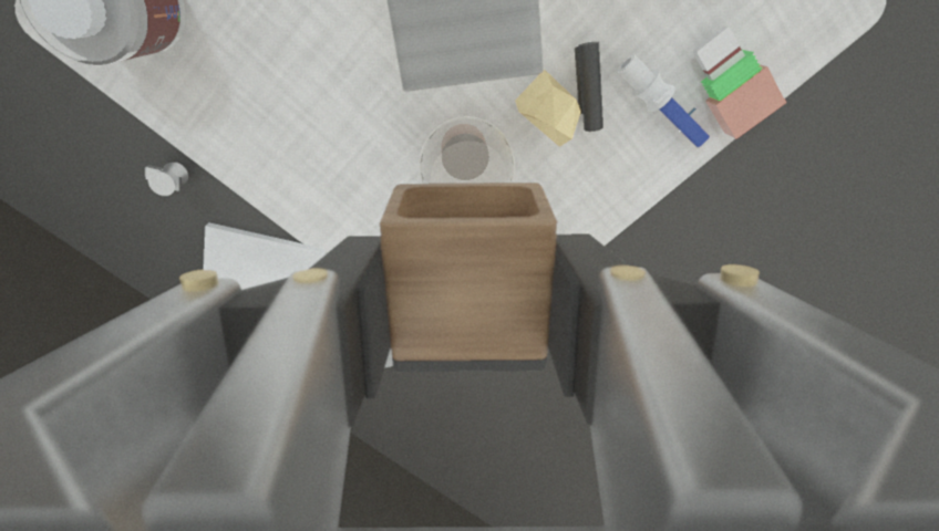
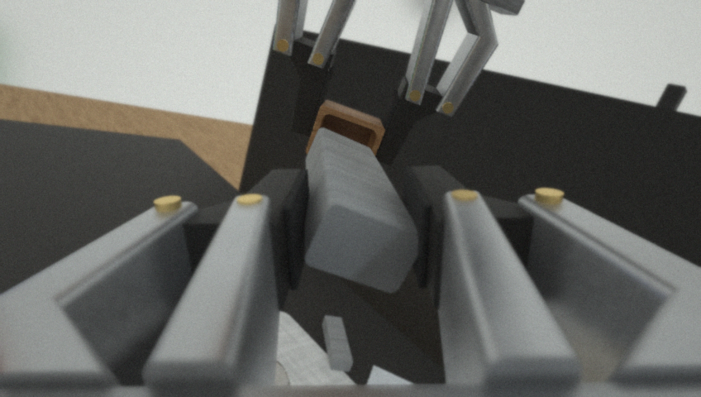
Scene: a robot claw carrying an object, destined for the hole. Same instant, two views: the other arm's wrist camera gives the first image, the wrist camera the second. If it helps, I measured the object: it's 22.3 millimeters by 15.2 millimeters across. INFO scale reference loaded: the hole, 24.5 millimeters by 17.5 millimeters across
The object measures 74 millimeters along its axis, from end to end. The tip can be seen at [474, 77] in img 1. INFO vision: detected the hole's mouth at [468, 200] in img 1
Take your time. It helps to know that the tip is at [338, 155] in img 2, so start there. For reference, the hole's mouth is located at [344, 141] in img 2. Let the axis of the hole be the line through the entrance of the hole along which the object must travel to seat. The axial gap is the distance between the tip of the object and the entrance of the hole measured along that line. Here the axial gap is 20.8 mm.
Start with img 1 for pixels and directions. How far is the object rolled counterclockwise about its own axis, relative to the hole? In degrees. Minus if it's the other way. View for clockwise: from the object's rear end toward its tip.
-5
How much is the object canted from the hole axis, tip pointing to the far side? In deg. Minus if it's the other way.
-1
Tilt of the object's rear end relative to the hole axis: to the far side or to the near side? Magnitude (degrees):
far side, 1°
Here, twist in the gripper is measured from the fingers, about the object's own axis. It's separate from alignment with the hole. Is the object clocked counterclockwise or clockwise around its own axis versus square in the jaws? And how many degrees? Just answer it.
clockwise, 26°
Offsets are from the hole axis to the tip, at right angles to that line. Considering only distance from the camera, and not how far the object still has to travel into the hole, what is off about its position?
It is too far from the camera
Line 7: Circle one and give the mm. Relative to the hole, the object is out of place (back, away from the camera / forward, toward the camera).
Back, away from the camera, 2 mm
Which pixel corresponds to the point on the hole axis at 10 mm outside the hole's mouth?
[467, 145]
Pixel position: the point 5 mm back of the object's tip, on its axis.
[470, 44]
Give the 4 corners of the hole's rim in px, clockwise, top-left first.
[405, 186], [530, 185], [541, 217], [394, 218]
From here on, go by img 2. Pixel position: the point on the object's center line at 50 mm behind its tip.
[352, 206]
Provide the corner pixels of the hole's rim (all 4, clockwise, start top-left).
[324, 112], [378, 131], [364, 169], [311, 150]
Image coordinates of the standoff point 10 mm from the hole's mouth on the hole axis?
[344, 145]
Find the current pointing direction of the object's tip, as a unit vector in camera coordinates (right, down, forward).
[-0.10, -0.39, 0.91]
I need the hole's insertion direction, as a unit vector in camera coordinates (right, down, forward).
[0.01, -0.35, 0.94]
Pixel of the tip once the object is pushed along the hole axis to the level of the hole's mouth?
[340, 145]
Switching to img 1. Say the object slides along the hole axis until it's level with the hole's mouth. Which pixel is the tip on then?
[474, 196]
